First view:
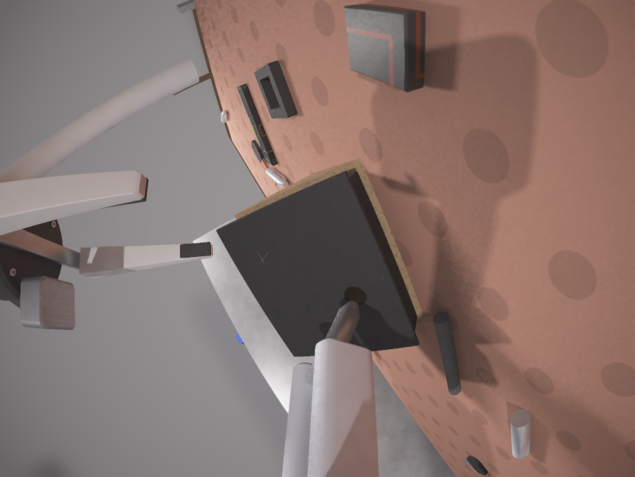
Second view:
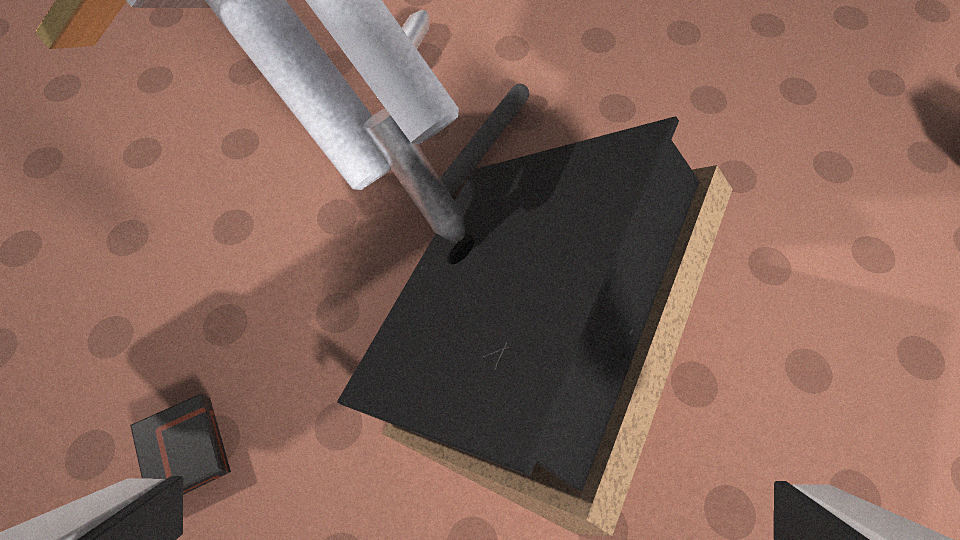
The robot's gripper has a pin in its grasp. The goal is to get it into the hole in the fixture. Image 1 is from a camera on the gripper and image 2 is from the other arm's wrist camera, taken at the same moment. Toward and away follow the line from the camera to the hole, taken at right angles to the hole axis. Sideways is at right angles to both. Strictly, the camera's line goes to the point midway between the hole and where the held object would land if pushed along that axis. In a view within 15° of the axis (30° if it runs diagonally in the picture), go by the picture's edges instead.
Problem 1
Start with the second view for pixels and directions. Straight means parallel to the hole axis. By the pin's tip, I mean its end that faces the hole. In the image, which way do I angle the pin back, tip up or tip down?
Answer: Tip up
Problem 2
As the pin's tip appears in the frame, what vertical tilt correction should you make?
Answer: Tip tilted up
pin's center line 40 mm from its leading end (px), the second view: (380, 120)
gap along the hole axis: 0.31 cm
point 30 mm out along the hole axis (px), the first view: (333, 342)
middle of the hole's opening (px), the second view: (460, 249)
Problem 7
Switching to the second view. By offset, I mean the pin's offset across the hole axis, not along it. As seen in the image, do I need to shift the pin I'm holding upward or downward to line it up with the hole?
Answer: downward
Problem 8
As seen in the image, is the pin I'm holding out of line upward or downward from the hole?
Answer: upward
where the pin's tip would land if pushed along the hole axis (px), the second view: (465, 243)
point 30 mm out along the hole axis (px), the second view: (386, 182)
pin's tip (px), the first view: (353, 304)
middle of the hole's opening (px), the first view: (355, 296)
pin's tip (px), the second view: (458, 237)
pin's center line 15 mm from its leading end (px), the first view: (341, 330)
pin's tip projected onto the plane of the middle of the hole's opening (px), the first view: (355, 300)
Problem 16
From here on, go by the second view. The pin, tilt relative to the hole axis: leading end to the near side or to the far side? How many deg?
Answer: far side, 3°
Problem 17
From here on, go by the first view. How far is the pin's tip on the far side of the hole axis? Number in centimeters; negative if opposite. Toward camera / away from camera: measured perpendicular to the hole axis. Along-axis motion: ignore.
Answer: +0.19
